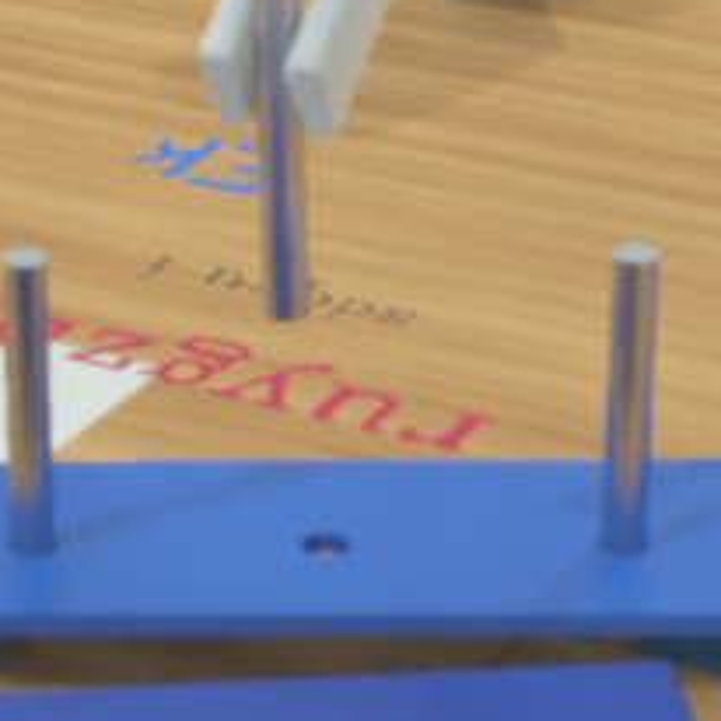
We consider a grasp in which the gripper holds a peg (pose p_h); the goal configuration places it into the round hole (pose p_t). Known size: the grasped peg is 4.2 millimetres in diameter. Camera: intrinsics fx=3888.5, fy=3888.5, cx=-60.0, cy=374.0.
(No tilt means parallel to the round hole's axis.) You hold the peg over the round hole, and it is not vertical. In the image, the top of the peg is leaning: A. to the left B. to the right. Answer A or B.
A
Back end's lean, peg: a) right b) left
b
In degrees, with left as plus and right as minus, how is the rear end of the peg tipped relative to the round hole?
+2.0°
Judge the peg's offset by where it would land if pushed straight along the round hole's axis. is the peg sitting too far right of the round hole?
no
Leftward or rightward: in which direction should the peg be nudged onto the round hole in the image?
Rightward
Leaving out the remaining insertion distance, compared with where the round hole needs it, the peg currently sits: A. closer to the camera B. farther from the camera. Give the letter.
A
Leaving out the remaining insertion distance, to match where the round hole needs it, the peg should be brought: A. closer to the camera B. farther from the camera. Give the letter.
B
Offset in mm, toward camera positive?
9.3 mm
